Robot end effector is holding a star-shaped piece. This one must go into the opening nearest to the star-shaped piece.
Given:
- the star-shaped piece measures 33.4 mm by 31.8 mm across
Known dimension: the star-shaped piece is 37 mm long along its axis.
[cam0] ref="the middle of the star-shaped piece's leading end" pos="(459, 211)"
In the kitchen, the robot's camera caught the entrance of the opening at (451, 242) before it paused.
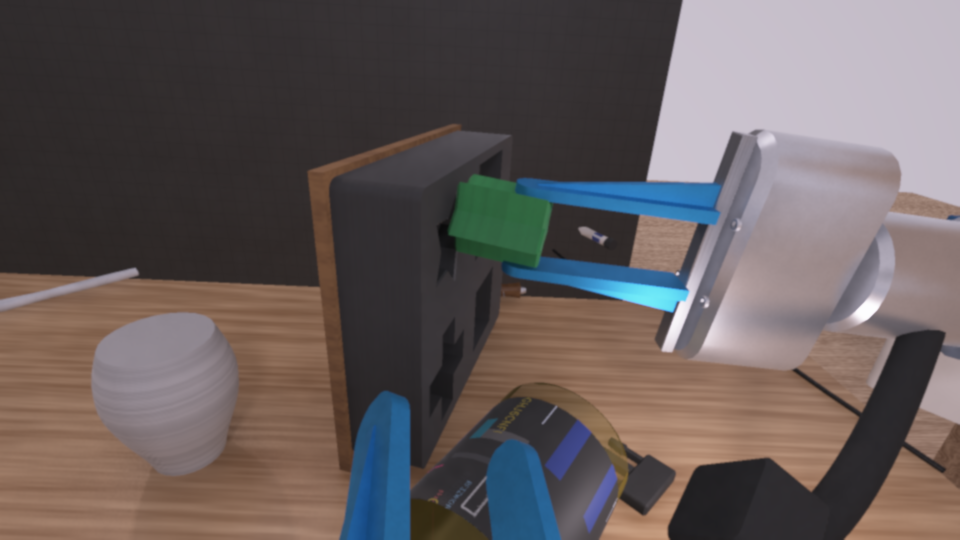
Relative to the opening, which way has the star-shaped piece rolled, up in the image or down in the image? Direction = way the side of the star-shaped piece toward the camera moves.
up
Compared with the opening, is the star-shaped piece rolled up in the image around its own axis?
yes
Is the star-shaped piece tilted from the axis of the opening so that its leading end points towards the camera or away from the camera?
towards
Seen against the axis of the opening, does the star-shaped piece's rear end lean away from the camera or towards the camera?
away
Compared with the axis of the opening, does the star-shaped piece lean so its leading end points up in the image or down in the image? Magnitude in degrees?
up, 5 deg
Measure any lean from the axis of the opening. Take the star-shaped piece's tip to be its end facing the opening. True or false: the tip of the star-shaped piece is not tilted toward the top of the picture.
False
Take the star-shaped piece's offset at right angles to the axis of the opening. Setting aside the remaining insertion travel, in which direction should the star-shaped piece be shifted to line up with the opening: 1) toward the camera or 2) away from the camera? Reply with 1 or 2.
2
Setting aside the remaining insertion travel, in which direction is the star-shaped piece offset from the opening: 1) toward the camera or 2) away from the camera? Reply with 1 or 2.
1
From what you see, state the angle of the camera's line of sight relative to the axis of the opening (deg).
73 deg
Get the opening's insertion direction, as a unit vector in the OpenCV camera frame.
[-0.96, -0.15, 0.23]
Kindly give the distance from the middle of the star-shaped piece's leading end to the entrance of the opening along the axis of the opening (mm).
4.3 mm
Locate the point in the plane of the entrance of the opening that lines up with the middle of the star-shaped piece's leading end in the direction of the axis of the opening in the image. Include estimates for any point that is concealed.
(449, 209)
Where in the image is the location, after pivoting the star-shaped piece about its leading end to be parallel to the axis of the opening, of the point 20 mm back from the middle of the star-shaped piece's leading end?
(506, 217)
